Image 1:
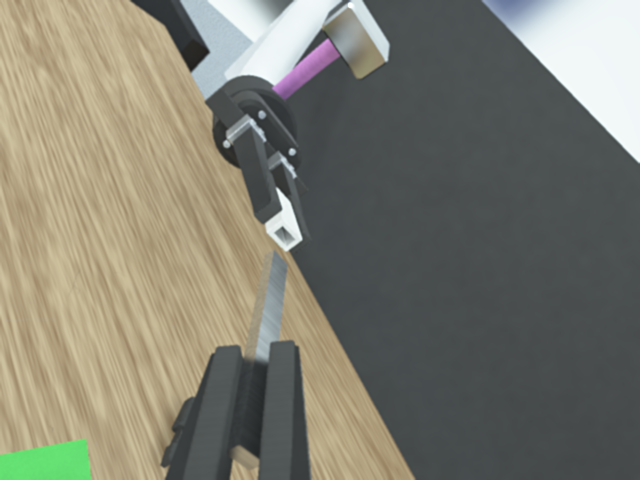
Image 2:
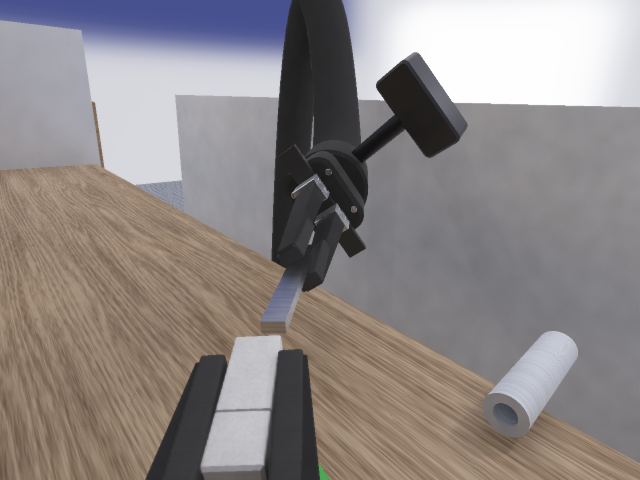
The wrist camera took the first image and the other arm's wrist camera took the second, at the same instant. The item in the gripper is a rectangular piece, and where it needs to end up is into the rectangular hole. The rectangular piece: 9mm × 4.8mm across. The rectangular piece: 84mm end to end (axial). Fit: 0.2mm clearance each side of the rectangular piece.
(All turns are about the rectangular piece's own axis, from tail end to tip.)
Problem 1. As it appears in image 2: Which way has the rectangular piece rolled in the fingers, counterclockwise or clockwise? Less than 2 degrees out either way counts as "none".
clockwise
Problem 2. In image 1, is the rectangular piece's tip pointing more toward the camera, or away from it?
away
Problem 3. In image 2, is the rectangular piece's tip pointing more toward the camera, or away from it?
toward
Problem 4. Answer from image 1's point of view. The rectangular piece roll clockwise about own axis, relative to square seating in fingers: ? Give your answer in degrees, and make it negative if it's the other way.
-31
